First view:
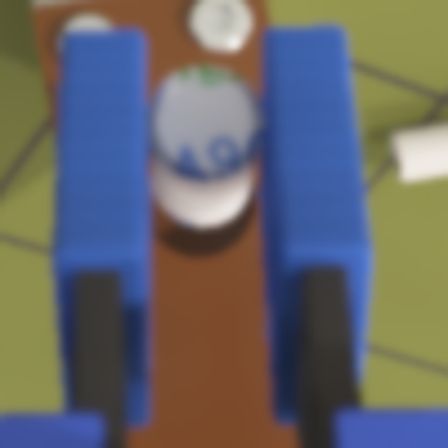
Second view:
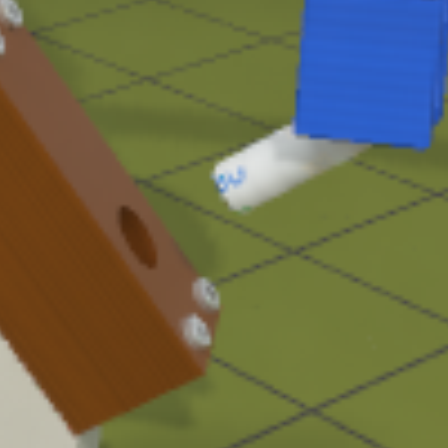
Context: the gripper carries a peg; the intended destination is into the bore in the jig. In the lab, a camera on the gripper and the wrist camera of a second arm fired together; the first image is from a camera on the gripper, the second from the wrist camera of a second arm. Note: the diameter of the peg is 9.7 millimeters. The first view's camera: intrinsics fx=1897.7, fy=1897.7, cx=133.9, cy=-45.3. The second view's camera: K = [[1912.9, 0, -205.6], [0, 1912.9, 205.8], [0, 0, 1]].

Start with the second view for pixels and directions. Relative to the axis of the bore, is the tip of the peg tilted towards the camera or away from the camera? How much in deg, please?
0°

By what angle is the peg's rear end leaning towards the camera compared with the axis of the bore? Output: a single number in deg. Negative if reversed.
0
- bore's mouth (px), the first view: (198, 200)
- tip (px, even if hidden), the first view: (200, 176)
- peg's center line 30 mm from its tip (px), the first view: (204, 128)
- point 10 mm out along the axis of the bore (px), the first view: (199, 188)
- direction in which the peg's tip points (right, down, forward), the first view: [0.02, 0.25, 0.97]
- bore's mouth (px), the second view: (137, 237)
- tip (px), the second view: (226, 191)
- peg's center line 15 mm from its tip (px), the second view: (302, 150)
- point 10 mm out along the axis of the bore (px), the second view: (185, 212)
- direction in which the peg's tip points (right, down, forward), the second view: [-0.75, 0.45, 0.48]
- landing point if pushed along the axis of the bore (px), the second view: (138, 237)
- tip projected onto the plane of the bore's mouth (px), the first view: (198, 199)

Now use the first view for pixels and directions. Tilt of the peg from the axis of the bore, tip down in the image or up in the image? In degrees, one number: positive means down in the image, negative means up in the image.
0
